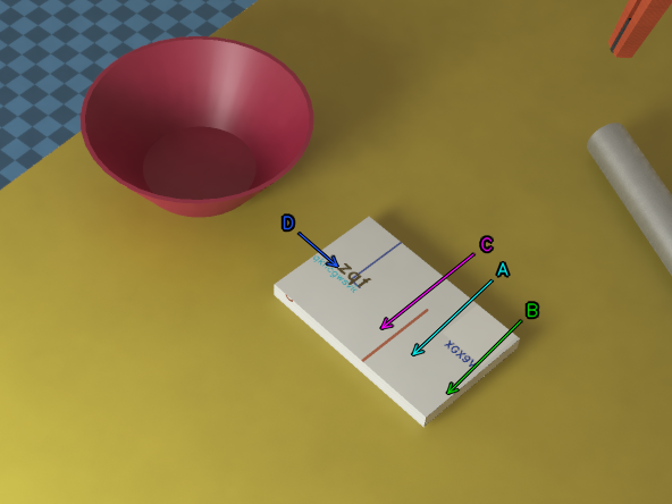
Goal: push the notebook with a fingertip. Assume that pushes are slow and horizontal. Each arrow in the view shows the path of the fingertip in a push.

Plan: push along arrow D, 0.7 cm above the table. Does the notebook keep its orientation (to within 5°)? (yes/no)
yes
